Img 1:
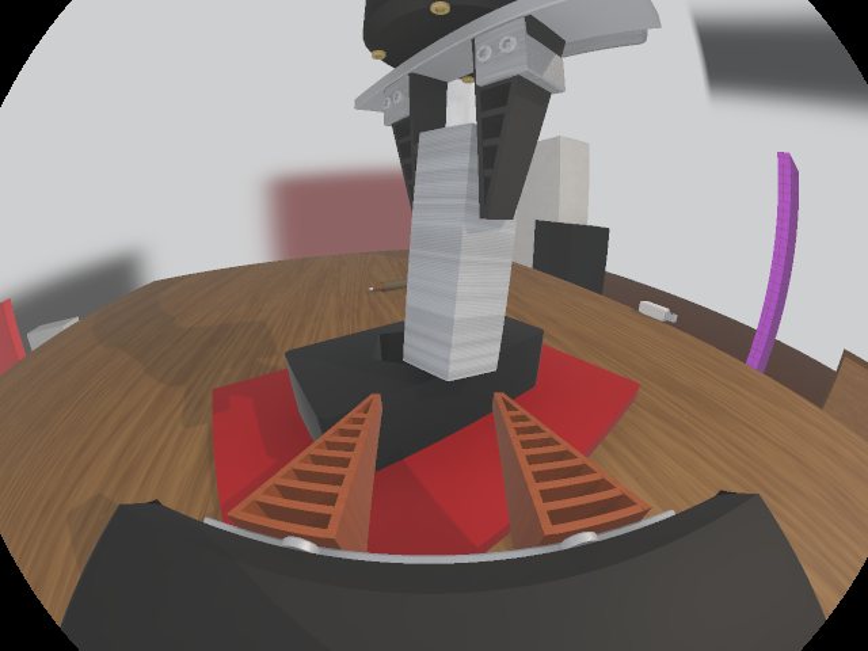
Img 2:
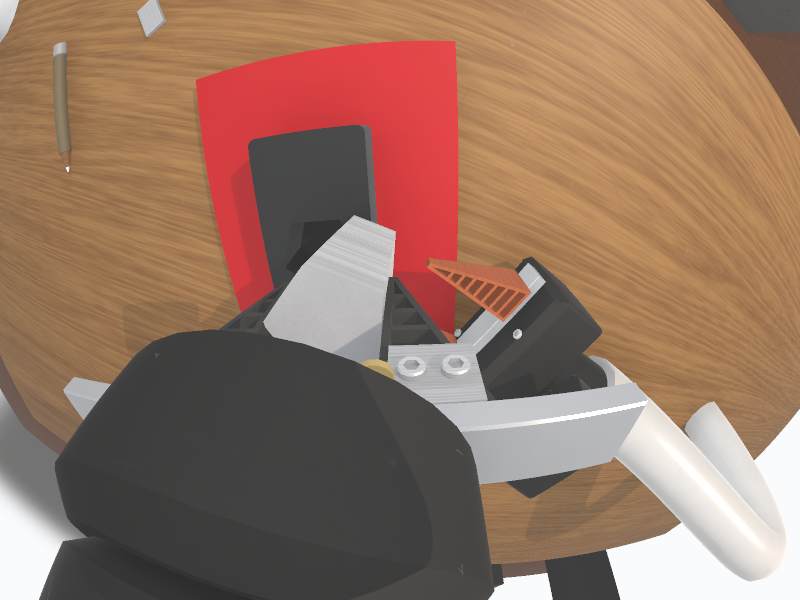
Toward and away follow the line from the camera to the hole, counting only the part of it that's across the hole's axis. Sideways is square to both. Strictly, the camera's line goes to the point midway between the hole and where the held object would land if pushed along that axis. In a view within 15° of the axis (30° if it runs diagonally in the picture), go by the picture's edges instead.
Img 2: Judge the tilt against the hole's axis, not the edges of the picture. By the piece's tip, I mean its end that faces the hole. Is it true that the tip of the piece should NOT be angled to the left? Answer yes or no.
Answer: no

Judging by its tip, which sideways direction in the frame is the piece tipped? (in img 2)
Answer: Right

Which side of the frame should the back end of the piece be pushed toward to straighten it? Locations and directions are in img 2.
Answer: Right

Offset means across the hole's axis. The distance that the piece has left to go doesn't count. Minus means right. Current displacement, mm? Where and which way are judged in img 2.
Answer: -18.4 mm

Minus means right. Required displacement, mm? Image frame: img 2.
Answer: 18.4 mm

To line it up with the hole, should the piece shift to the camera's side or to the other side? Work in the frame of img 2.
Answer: the other side

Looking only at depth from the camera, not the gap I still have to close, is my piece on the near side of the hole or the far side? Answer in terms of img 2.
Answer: It's on the near side.

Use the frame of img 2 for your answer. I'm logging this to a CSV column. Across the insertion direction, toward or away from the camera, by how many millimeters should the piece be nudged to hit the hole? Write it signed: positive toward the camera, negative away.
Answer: -11.9

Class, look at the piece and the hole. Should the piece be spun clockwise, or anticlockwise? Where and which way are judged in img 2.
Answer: anticlockwise

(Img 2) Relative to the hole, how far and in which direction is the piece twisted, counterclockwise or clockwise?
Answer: It's twisted 25° clockwise.

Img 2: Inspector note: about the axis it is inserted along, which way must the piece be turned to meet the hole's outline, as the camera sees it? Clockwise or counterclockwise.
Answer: counterclockwise

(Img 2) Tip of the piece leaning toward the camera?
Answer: No

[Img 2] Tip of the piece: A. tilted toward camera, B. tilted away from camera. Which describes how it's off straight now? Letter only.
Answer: B
